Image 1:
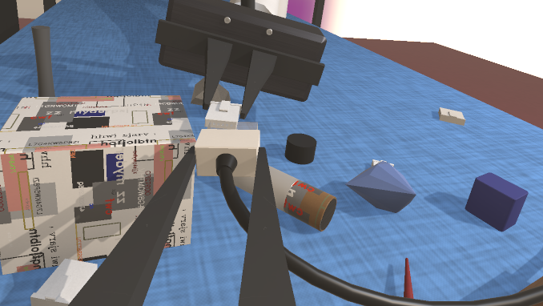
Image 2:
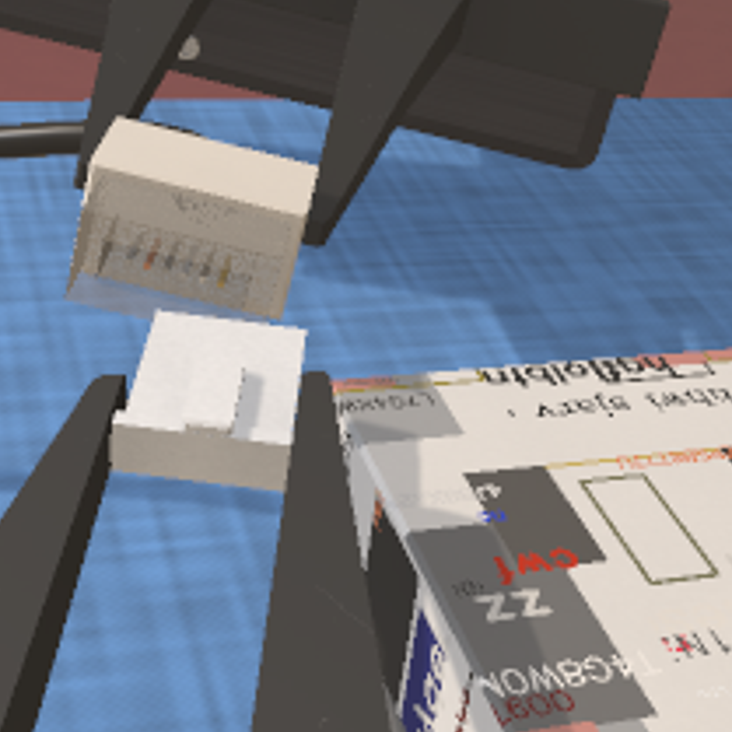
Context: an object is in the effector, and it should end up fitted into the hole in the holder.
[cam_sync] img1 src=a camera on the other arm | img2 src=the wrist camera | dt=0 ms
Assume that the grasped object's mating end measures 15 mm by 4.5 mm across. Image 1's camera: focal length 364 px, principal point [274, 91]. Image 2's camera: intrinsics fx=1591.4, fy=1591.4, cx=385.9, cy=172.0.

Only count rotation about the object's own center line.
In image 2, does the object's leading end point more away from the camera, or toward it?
Away
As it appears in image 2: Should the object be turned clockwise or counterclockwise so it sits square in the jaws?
Counterclockwise
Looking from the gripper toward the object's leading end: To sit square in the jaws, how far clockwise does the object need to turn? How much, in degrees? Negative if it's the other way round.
-9.1
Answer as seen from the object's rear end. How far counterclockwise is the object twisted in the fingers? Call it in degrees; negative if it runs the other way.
-9.1
